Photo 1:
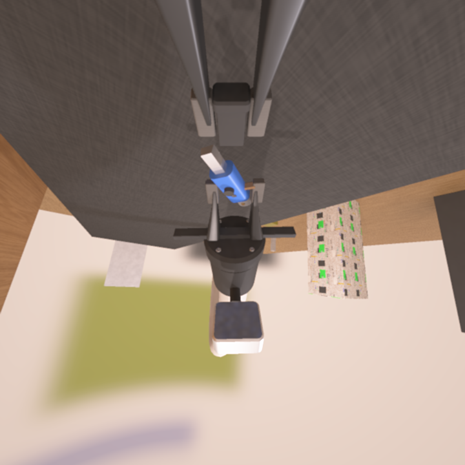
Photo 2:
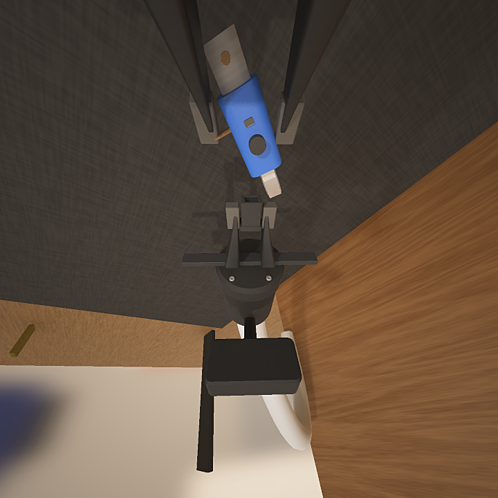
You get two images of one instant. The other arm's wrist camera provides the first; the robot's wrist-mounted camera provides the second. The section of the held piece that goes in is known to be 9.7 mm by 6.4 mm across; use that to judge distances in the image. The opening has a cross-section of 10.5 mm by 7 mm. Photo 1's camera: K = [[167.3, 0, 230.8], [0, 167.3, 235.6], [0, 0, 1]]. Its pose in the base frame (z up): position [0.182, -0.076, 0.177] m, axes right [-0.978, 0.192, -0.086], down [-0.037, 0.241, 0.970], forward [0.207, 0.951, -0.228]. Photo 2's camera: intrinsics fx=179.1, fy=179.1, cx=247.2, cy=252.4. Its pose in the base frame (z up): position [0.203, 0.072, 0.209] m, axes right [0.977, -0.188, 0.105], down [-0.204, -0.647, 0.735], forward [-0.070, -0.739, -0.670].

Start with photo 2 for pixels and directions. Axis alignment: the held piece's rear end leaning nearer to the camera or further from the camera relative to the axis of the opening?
Nearer
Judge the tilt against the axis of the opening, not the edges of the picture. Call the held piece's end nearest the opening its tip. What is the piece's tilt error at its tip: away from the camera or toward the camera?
The tip is off by 5° away from the camera.
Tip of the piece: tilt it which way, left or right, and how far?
24° to the left
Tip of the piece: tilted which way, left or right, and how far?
24° to the right
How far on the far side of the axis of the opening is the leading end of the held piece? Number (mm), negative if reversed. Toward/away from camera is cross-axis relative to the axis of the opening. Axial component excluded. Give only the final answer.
-1
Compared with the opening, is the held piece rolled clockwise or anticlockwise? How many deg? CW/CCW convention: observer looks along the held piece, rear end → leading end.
5° anticlockwise
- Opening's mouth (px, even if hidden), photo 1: (231, 138)
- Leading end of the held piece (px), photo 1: (206, 150)
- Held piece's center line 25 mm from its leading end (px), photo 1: (224, 174)
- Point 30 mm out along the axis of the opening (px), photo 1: (231, 171)
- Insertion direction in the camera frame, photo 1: [0.00, -0.27, -0.96]
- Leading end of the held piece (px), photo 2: (274, 193)
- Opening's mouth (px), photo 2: (251, 198)
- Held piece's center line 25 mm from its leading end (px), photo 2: (261, 157)
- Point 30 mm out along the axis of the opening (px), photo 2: (252, 152)
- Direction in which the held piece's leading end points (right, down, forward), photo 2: [0.40, 0.56, 0.72]
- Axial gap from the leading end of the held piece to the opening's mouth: 6 mm
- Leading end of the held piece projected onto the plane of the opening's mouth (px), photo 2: (273, 200)
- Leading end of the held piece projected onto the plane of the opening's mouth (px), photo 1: (205, 142)
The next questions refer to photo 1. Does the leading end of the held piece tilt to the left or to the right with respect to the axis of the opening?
Left
